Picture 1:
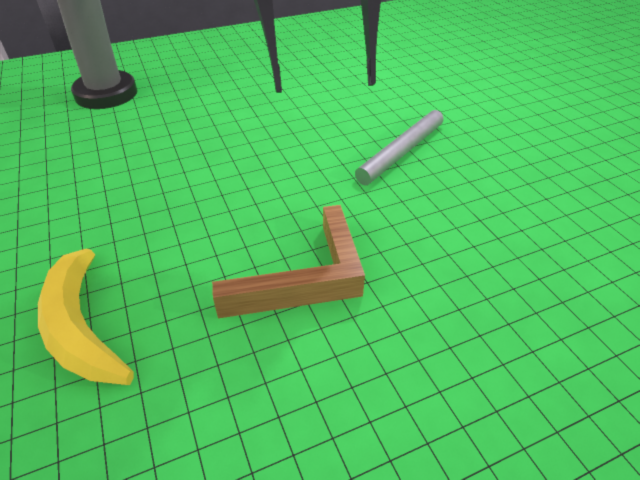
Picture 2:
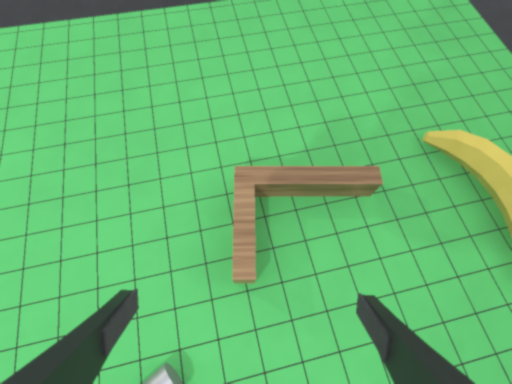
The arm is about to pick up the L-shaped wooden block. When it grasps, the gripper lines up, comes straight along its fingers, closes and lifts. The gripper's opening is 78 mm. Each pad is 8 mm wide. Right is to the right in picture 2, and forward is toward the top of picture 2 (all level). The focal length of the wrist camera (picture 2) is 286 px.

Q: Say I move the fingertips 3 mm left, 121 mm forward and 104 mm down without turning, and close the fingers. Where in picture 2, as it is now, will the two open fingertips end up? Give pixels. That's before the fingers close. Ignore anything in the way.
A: [200, 155] and [291, 158]

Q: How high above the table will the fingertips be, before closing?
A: 43 mm

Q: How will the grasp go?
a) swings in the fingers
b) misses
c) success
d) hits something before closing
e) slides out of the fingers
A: b

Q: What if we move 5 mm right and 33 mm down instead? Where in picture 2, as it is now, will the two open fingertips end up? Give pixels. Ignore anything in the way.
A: [173, 302] and [341, 306]

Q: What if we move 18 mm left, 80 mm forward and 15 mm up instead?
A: [113, 91] and [299, 97]

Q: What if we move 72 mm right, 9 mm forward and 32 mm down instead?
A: [318, 282] and [479, 285]

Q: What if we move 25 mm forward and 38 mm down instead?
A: [172, 250] and [324, 254]

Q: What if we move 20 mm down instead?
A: [155, 301] and [340, 304]

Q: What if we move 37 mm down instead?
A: [165, 302] and [329, 306]

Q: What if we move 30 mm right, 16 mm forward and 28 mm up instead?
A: [217, 234] and [483, 240]
